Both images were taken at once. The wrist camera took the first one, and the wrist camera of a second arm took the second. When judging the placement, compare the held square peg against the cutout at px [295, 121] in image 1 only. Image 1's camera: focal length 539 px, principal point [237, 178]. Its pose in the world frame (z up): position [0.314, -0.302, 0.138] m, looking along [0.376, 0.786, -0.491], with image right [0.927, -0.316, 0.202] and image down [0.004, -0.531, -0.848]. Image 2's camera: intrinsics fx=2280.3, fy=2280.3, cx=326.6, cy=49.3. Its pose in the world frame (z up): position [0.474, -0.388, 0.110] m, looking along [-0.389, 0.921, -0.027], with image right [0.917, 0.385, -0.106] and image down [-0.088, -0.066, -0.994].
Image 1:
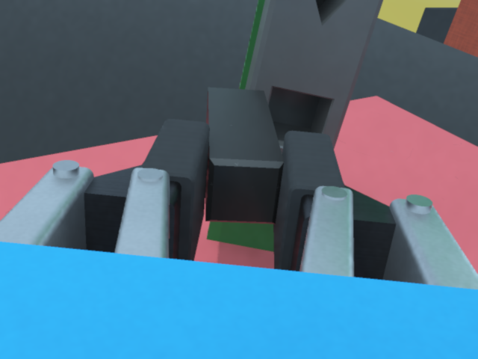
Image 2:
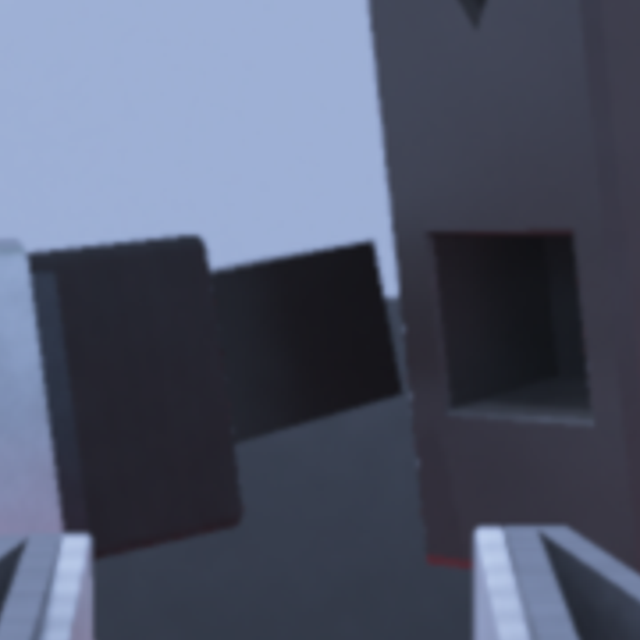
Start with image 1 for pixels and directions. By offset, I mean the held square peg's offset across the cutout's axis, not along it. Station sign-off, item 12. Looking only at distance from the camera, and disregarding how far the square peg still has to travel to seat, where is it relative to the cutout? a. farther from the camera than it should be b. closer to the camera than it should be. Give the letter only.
b
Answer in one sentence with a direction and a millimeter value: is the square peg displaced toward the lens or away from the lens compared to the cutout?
It is displaced 5.6 mm toward the lens.
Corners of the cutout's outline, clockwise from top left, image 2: [429, 235], [570, 235], [589, 420], [447, 411]
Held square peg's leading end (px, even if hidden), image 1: [233, 113]
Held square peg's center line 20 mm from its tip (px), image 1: [237, 141]
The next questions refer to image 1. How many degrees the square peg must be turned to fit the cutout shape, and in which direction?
7° clockwise
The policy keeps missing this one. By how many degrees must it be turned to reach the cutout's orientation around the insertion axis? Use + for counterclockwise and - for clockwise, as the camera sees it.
-7°
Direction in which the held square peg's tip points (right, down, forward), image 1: [-0.05, -0.48, 0.87]
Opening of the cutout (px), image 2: [507, 325]
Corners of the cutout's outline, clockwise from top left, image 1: [272, 87], [332, 100], [315, 153], [259, 142]
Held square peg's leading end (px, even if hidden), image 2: [335, 323]
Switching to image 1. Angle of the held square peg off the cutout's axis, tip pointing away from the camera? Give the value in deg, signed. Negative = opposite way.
0
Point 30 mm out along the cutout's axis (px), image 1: [301, 166]
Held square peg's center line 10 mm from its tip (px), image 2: [277, 338]
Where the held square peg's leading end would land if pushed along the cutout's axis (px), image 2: [367, 315]
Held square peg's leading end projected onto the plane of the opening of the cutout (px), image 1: [234, 107]
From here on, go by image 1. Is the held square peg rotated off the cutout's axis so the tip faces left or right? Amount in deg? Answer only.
5 degrees left
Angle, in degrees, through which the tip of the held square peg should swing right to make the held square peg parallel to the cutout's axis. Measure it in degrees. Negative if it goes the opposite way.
5
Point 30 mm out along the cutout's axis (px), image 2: [309, 382]
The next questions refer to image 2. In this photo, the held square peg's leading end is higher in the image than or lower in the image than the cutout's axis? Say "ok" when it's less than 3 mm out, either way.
Higher
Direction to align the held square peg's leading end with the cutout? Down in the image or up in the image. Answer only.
Down
